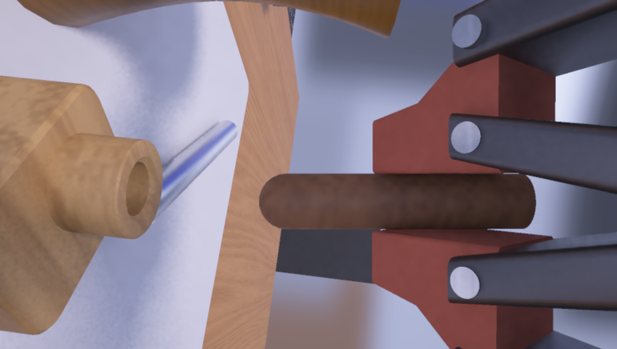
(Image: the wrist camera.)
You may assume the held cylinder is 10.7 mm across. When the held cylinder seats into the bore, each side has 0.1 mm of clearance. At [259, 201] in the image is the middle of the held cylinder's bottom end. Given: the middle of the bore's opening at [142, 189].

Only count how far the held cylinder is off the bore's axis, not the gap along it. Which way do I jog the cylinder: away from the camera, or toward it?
away
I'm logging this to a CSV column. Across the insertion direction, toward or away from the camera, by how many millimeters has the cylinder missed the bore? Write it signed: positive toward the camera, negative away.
3
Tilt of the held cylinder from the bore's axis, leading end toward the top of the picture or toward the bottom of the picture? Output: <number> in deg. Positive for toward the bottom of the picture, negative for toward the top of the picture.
7
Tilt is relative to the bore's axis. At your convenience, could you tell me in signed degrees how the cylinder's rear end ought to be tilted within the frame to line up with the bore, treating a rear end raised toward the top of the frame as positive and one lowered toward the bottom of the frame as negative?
-7°
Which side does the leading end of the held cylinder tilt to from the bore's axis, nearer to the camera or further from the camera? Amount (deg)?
Nearer, 4 degrees
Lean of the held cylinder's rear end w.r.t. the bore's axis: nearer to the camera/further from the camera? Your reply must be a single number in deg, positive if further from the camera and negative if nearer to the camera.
4
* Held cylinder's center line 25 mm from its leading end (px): [389, 201]
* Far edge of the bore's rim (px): [154, 190]
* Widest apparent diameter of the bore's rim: 55 px
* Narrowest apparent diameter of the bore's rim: 24 px
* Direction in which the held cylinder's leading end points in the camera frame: [-1.00, 0.00, -0.02]
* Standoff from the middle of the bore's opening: 24 mm
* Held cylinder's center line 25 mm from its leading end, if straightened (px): [390, 216]
